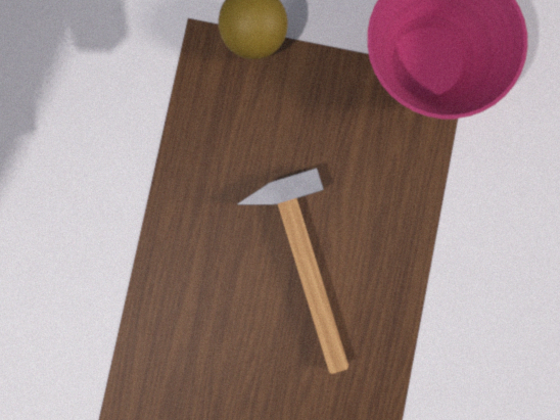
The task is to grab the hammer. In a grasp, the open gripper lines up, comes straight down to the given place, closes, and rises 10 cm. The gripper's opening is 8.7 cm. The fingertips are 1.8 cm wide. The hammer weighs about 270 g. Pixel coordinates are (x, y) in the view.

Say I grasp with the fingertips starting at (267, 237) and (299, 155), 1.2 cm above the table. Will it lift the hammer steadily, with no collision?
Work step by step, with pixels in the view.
Way in: clear.
The fingers overlap it by 0.9 cm from their tips.
Width at the pads: 4.9 cm
Once gripped, the pads press on it about 10° from head-on.
Weight: about 270 g
Center of mass: (289, 200), 0.8 cm horizontally from the middle of where it's gripped
The pads can hold that.
Answer: Yes.
